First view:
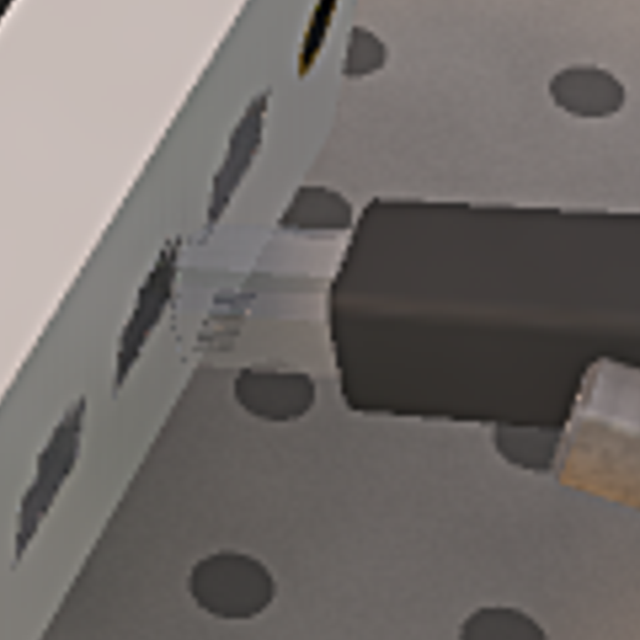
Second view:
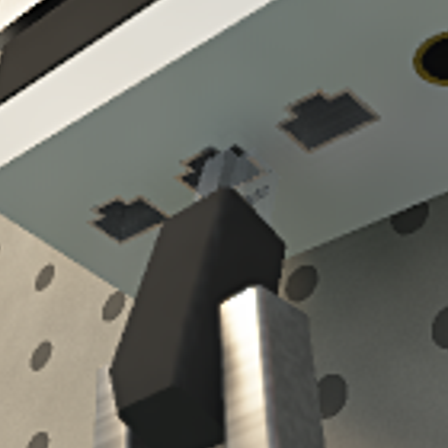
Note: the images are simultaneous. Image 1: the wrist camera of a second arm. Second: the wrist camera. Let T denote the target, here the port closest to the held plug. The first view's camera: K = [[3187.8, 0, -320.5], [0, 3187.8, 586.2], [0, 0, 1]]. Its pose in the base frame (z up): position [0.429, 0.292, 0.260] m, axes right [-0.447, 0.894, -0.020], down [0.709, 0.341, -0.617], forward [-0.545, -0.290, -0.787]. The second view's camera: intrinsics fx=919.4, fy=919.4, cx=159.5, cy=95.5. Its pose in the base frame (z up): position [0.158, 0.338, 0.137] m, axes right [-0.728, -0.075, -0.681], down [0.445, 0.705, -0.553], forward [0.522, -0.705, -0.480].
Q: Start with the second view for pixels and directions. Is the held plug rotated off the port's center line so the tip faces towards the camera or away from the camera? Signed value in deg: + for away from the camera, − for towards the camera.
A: +15
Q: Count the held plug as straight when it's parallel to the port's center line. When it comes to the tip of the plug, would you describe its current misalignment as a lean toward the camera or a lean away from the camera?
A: Away
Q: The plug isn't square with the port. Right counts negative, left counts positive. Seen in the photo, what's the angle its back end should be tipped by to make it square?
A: -8°
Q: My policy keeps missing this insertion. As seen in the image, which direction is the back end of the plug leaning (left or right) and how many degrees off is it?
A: Left, 8 degrees
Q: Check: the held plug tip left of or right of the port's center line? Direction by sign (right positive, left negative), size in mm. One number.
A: +2.9
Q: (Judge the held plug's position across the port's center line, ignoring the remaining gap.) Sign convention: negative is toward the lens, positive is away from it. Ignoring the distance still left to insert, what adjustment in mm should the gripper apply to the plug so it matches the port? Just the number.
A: 3.0
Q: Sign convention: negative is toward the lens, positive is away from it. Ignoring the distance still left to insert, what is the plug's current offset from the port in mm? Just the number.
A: -3.0
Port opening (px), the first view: (146, 315)
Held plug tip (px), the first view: (194, 292)
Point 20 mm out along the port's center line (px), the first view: (358, 390)
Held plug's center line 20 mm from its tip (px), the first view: (412, 308)
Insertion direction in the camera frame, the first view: [-0.88, -0.36, 0.30]
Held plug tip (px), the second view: (239, 177)
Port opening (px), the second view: (221, 174)
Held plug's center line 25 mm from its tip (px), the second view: (211, 279)
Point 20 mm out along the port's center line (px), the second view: (215, 276)
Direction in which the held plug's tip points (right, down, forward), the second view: [0.22, -0.49, 0.84]
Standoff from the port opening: 2.8 mm
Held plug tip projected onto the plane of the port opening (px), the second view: (239, 164)
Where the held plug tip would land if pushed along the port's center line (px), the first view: (165, 282)
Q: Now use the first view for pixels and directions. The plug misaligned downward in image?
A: No
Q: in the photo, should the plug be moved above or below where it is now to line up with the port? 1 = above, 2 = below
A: 2
